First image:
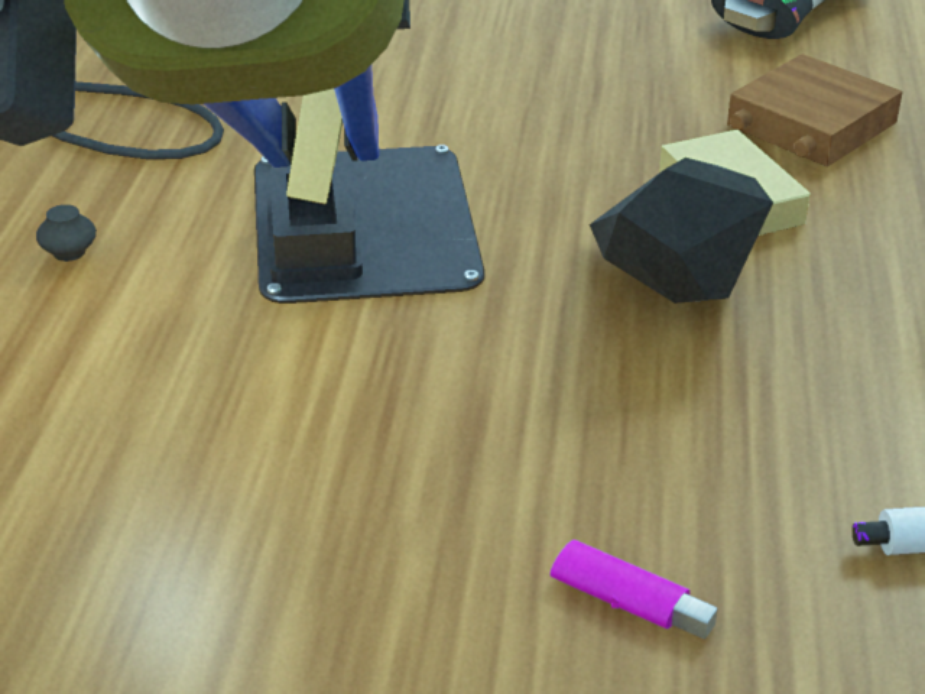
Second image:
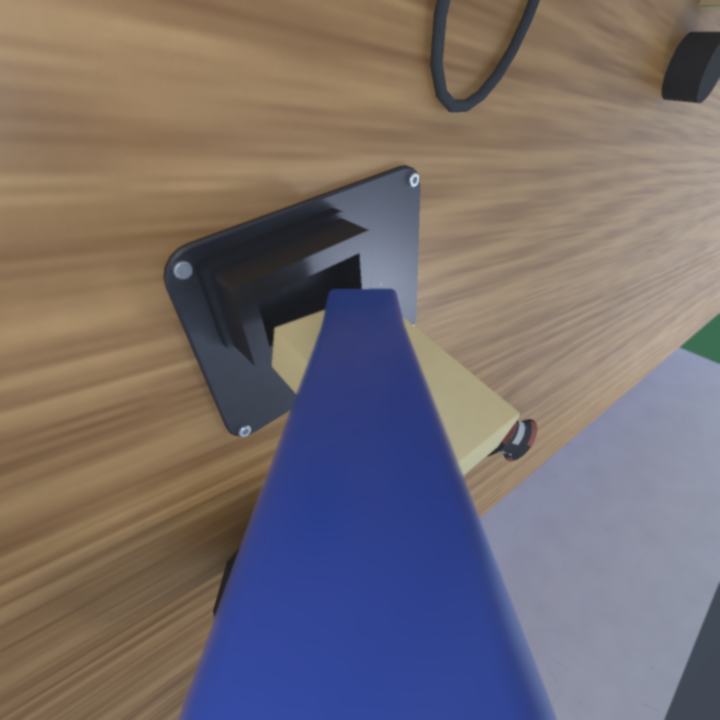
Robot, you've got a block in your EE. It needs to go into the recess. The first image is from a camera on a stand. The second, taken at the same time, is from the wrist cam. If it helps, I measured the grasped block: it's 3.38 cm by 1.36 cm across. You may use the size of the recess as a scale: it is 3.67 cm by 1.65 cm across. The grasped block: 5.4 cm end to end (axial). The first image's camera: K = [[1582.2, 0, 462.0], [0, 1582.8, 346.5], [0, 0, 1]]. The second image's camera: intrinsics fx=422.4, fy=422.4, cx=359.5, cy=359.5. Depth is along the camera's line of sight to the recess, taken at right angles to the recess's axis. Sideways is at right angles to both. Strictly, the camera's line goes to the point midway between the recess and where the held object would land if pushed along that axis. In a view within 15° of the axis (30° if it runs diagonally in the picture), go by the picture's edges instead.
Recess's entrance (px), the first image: x=311, y=197
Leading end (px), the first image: x=312, y=177
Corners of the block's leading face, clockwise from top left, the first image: x=300, y=151, x=334, y=158, x=324, y=203, x=288, y=196
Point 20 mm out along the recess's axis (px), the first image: x=308, y=148
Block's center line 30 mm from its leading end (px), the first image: x=325, y=100
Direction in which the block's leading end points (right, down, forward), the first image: [-0.20, 0.80, 0.57]
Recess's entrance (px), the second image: x=315, y=298
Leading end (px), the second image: x=323, y=326
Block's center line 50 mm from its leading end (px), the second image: x=456, y=454
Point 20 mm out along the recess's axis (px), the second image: x=358, y=326
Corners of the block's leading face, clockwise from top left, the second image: x=275, y=327, x=370, y=293, x=361, y=325, x=272, y=362
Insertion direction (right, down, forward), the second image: [-0.65, -0.47, 0.59]
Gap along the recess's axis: 12.2 mm
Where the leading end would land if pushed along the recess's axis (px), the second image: x=298, y=309
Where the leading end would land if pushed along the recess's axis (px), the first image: x=313, y=206
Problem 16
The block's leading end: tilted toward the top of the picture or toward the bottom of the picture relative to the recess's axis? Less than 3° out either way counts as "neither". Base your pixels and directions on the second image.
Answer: Up
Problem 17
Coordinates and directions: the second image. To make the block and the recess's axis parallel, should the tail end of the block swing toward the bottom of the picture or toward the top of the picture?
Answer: Up
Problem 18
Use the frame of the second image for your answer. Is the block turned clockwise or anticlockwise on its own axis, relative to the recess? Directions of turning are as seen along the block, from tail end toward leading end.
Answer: Clockwise
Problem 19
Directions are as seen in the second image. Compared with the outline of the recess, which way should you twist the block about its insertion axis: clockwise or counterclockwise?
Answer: Twist it counterclockwise.
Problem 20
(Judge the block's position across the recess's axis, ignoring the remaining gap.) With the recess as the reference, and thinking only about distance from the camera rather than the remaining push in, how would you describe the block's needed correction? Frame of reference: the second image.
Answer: Further from the camera
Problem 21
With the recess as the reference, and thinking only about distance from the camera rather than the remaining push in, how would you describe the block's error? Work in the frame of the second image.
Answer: Closer to the camera than the target
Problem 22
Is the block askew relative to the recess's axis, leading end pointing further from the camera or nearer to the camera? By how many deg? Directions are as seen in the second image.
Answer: Nearer, 9°
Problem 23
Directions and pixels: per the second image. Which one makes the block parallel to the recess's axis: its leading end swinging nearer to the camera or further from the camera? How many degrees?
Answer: Further, 9°
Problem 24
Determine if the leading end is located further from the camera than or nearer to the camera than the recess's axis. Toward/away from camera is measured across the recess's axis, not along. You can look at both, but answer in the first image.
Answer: Nearer
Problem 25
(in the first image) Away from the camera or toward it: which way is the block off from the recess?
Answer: toward
